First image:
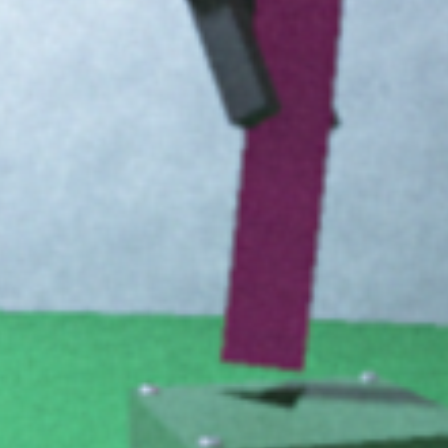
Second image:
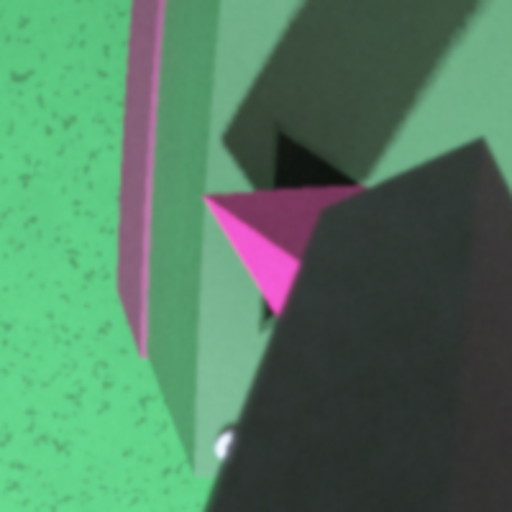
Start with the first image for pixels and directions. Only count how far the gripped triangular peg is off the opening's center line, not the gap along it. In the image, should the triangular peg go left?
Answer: No

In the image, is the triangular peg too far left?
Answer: Yes

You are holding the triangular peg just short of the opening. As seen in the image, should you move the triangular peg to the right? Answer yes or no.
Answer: Yes

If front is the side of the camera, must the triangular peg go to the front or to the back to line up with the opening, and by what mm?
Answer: To the front, 6.8 mm.

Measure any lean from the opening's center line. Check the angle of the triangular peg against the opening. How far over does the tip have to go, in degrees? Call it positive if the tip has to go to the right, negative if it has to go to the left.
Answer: +4°

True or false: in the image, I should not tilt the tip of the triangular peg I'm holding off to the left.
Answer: True

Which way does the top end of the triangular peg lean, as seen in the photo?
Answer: Right
